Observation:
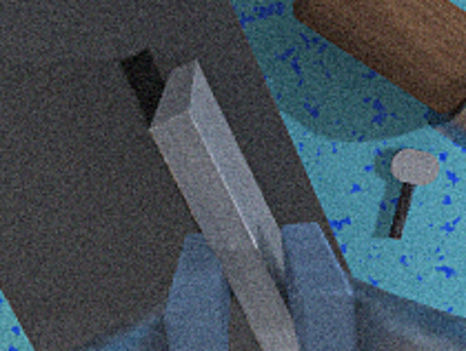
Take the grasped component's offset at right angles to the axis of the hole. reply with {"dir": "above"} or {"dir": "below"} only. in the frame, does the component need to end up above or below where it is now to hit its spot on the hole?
{"dir": "above"}
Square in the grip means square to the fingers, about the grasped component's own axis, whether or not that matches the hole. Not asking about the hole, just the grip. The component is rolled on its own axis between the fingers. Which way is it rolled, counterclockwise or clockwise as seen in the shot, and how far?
Counterclockwise, 20°
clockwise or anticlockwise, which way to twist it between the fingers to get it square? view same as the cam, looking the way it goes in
clockwise
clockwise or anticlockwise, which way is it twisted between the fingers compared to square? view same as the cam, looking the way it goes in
anticlockwise
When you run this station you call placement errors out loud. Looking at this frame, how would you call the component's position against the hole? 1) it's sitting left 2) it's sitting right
2
